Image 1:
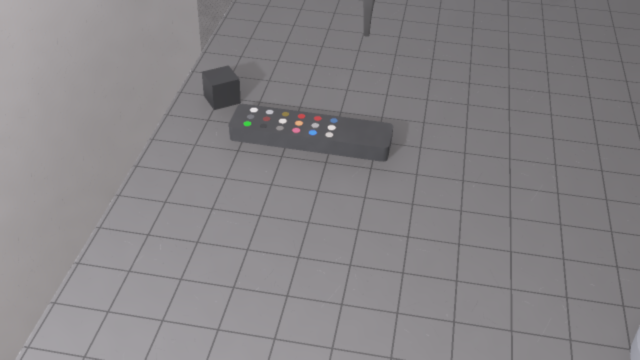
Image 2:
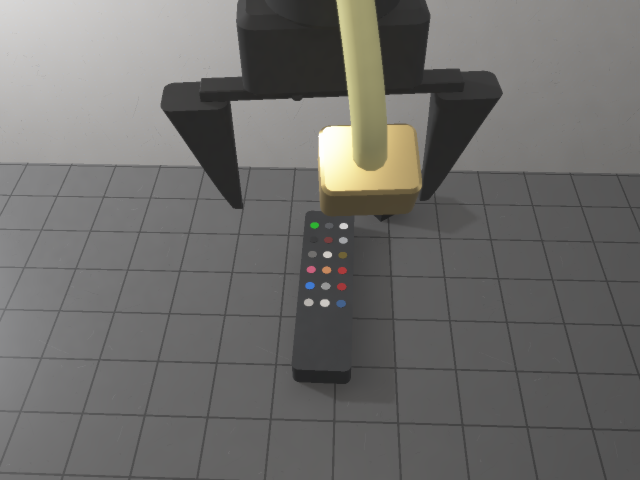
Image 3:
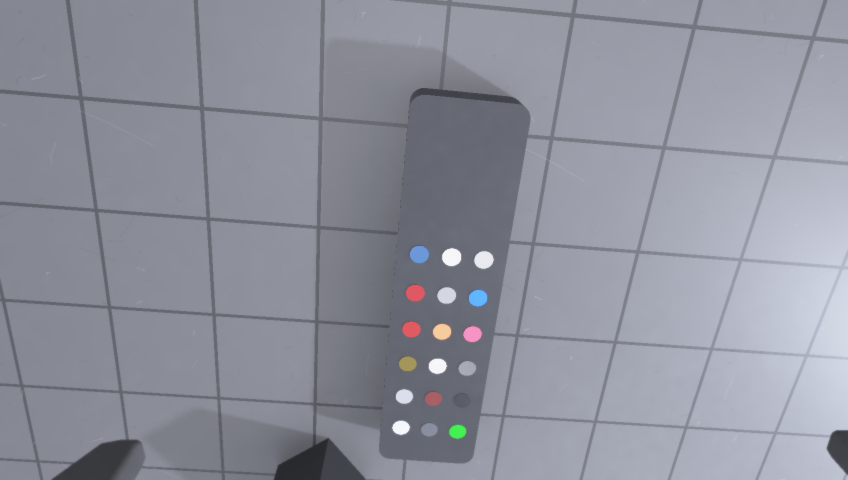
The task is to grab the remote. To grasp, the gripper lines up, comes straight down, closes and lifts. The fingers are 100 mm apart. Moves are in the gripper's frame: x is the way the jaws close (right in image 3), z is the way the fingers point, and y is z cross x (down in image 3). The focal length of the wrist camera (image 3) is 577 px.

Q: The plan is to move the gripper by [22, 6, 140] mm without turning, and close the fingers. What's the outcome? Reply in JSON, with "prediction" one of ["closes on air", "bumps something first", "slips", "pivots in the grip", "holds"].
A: {"prediction": "holds"}

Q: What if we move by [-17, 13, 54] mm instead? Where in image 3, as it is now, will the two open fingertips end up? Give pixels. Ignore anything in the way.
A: [180, 329] and [595, 324]

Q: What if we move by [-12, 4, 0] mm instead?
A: [68, 472] and [743, 462]

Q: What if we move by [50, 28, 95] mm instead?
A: [450, 301] and [764, 298]

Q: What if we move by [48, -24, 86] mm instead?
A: [447, 147] and [817, 144]
